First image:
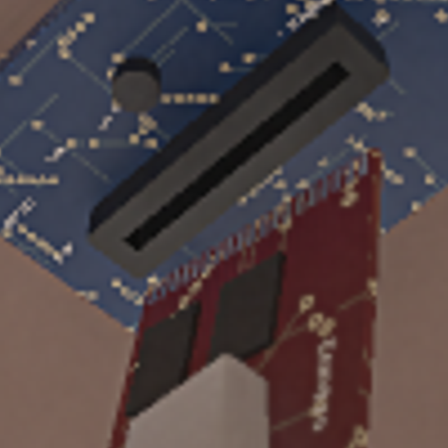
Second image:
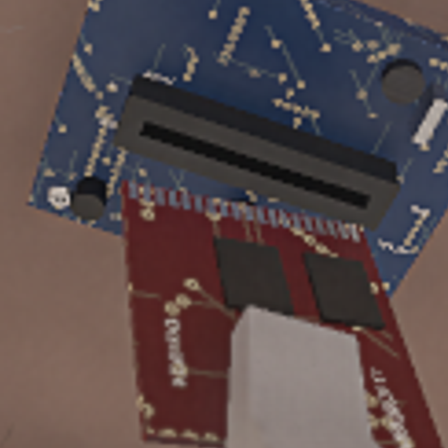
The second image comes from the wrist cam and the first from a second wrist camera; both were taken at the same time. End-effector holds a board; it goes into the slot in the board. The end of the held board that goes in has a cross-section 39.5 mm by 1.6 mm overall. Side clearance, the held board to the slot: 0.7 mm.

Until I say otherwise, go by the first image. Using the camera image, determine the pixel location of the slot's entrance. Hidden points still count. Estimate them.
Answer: (231, 161)
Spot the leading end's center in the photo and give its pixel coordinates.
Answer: (257, 225)
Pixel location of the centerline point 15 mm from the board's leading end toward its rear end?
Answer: (242, 316)
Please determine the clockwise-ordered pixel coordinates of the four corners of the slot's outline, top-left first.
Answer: (122, 240), (336, 60), (351, 74), (137, 251)
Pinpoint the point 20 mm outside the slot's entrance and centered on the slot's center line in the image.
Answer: (232, 253)
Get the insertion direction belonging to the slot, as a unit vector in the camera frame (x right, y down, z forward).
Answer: [0.00, -0.53, 0.85]
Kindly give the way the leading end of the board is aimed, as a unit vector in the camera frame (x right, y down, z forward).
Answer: [0.14, -0.64, 0.76]
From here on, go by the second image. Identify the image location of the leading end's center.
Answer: (245, 207)
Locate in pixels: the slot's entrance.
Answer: (258, 166)
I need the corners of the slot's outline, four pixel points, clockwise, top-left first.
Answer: (145, 120), (372, 196), (364, 209), (139, 134)
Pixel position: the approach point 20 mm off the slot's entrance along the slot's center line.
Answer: (255, 242)
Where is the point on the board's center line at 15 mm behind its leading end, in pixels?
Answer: (262, 276)
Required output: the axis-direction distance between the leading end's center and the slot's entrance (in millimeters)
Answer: 14.9
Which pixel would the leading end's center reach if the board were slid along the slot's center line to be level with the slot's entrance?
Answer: (248, 153)
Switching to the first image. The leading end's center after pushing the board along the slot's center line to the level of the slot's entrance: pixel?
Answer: (254, 159)
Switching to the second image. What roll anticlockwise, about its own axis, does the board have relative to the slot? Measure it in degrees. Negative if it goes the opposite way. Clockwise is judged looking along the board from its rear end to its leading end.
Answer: 0
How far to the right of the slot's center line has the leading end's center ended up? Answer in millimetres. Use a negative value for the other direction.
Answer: -1.7
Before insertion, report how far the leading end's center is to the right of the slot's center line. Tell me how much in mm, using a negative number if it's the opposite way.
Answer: -1.7
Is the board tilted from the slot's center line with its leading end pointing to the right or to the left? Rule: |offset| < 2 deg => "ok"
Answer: Left
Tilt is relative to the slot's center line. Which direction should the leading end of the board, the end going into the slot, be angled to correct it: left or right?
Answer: right
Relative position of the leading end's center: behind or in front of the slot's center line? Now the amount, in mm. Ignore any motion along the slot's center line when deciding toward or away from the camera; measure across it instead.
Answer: 2.6 mm in front
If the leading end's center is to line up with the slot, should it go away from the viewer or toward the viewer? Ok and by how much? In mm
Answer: 2.6 mm away
